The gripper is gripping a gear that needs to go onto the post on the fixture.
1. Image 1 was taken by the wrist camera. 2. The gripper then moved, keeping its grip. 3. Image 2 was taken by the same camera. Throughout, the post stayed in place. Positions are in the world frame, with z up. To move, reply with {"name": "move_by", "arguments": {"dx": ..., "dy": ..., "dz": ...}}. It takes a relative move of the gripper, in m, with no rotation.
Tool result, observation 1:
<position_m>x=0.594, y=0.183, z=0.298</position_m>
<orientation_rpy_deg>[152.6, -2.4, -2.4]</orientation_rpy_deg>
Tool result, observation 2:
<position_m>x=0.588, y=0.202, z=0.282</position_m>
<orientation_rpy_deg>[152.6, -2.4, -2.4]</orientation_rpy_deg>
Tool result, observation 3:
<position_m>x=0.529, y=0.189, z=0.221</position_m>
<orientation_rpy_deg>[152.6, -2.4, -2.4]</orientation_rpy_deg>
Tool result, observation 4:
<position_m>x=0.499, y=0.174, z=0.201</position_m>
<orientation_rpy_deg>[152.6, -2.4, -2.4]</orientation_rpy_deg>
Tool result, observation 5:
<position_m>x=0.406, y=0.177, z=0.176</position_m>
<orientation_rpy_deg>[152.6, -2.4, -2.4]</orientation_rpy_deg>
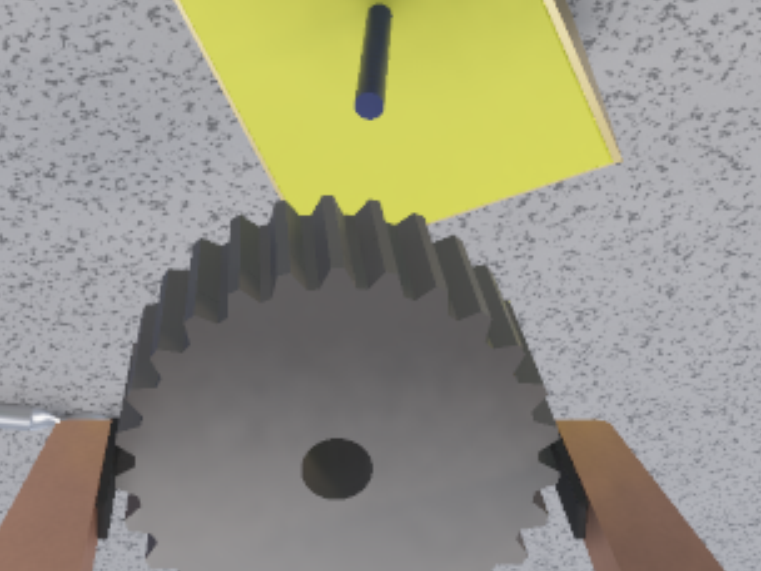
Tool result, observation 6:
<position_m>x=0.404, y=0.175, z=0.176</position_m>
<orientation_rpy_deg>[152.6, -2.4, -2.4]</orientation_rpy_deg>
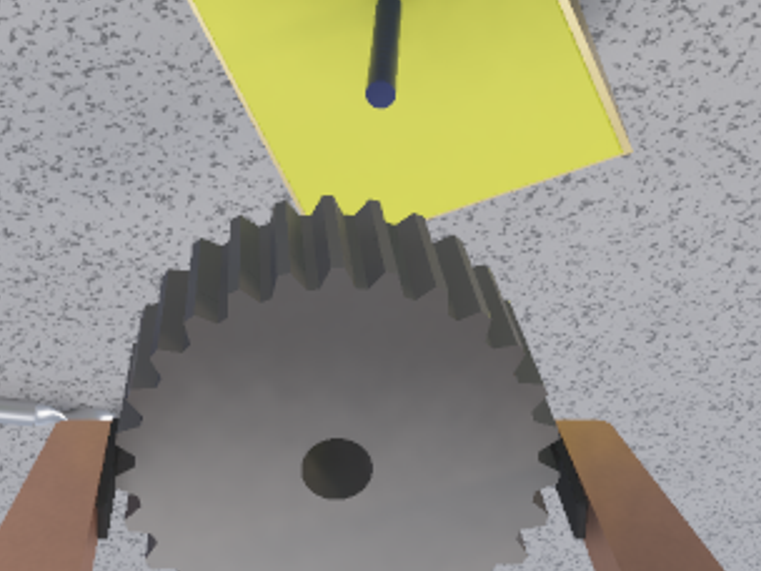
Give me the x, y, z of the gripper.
x=0.404, y=0.175, z=0.176
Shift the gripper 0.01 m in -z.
{"name": "move_by", "arguments": {"dx": 0.000, "dy": 0.000, "dz": -0.010}}
